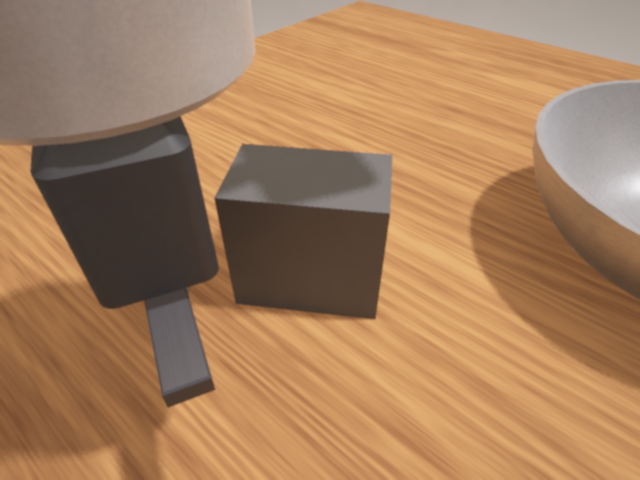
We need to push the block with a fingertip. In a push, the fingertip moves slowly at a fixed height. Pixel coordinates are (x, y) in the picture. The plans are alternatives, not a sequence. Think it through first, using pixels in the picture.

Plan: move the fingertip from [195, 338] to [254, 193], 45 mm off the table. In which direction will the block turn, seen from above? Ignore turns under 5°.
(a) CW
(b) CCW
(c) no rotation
Center of mass: [310, 233]
Looking along the push, its line passes 23 mm left of the center of mass.
Pushing on the left turns it clockwise.
Answer: a

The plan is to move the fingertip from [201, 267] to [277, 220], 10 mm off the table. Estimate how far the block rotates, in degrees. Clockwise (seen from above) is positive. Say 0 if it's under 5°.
Center of mass: [310, 233]
Looking along the push, its line passes 34 mm left of the center of mass.
Pushing on the left turns it clockwise.
Answer: 33

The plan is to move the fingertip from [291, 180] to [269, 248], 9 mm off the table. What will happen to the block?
Center of mass: [310, 233]
Looking along the push, its line passes 21 mm right of the center of mass.
Pushing on the right turns it counterclockwise.
Answer: It slides, and turns counterclockwise by about 40° (seen from above).
